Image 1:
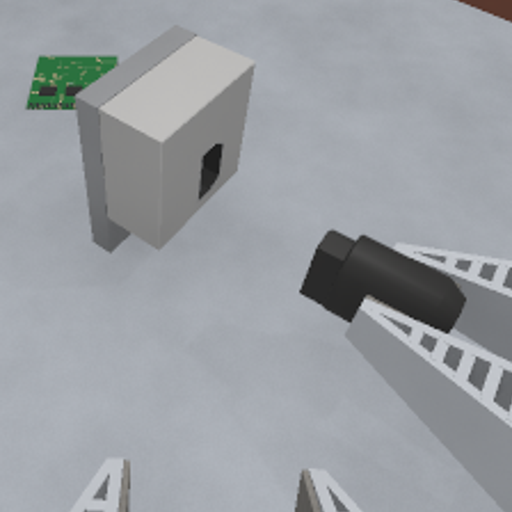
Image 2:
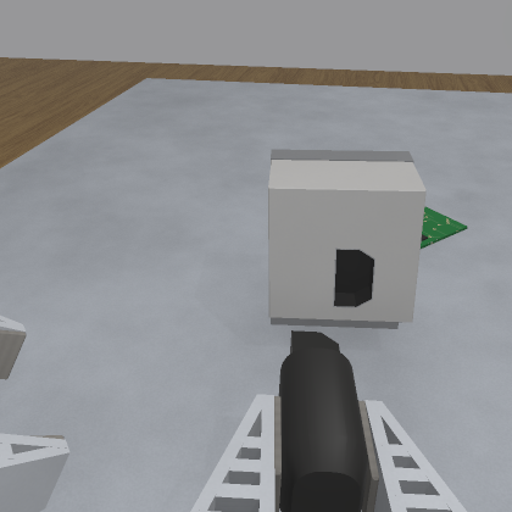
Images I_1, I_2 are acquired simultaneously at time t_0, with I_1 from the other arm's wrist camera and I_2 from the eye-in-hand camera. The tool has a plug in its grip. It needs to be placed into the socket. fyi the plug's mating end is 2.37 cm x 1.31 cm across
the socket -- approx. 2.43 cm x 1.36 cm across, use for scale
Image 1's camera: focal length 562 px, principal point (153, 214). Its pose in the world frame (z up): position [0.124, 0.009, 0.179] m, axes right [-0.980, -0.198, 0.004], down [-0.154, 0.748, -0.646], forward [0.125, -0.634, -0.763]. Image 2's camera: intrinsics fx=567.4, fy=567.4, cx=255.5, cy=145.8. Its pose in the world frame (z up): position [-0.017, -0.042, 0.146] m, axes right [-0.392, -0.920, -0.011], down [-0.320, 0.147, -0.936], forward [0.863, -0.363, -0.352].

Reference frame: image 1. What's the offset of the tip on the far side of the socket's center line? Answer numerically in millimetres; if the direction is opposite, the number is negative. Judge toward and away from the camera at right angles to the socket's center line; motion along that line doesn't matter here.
-14.8
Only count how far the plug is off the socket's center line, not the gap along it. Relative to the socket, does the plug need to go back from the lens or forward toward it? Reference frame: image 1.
Back from the lens, 14.8 mm.
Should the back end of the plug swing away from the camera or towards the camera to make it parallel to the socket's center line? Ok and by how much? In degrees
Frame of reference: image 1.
towards, 1 deg
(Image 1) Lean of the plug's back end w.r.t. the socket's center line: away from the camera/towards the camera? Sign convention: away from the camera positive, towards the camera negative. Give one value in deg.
1
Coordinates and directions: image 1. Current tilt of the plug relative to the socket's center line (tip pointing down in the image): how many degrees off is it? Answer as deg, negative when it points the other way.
2
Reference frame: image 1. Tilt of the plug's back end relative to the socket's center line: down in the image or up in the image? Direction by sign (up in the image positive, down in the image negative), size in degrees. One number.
2
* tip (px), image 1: (316, 258)
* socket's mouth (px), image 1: (210, 169)
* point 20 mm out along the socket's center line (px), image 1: (255, 194)
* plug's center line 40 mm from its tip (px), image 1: (441, 324)
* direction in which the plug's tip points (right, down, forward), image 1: [-0.81, -0.45, 0.38]
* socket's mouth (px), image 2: (354, 278)
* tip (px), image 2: (312, 366)
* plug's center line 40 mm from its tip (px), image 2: (324, 500)
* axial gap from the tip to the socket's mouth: 51.8 mm
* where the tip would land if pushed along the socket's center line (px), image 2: (309, 264)
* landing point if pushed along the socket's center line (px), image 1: (185, 184)
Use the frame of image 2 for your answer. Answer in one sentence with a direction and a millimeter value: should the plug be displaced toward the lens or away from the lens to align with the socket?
It should be displaced 7.5 mm away from the lens.
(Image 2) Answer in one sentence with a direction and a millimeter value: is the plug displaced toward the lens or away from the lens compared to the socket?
It is displaced 7.5 mm toward the lens.
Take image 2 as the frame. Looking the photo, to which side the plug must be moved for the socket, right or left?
Right
